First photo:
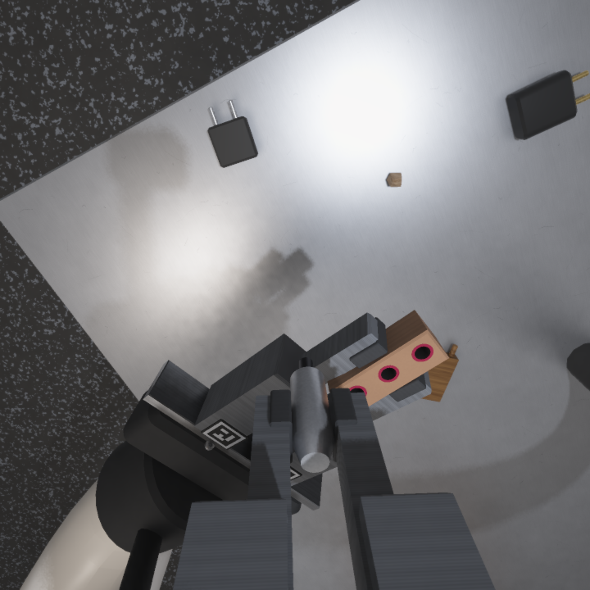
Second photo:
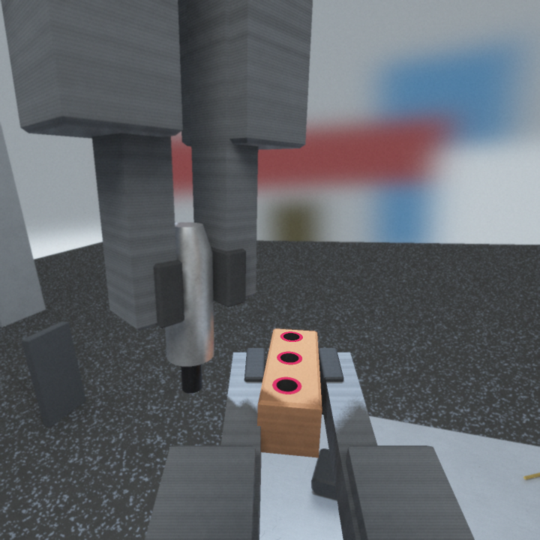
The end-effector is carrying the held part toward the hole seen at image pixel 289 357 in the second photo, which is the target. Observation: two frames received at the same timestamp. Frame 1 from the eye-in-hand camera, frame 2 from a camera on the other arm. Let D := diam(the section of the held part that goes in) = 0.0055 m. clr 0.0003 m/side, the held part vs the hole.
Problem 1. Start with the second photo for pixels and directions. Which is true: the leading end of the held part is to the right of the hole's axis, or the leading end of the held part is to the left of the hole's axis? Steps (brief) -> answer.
Tip at [192, 389], hole at [289, 357]
Gap along the axis ≈ 0.2 mm
Pushed straight in, it lands at [192, 390]
Its miss has a component of 96.5 px left
Scale that way ≈ 3.33 px/mm
Offset = 96.5 / 3.33 = 29.0 mm
So: Left

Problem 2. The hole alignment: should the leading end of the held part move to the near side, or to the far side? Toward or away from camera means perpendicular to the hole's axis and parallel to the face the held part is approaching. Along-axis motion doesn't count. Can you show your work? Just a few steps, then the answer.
The second photo: tip at [192, 389], hole at [289, 357]
The first photo: tip at [305, 361], hole at [388, 373]
Let g be the gap along the axis, d the offset away from the second photo's camera, and s the offset to the right in the second photo
s ≈ -28.9 mm
In the second photo it looks -10.0 mm out along the axis: 0.87 g + 0.49 d + 0.07 s = -10.0
In the first photo it looks -27.6 mm across the axis (right is positive): 0.9 d + 0.44 s = -27.6
Solving: g = 0.1 mm, d = -16.5 mm
So: Far side
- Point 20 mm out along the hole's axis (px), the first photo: [403, 410]
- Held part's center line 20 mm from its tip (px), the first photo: [308, 398]
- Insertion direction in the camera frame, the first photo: [-0.03, -0.45, 0.89]
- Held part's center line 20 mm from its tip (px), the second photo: [189, 322]
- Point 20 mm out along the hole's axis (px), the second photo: [291, 300]
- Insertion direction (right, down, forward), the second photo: [-0.02, 0.96, 0.27]
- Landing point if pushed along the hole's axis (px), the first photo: [305, 361]
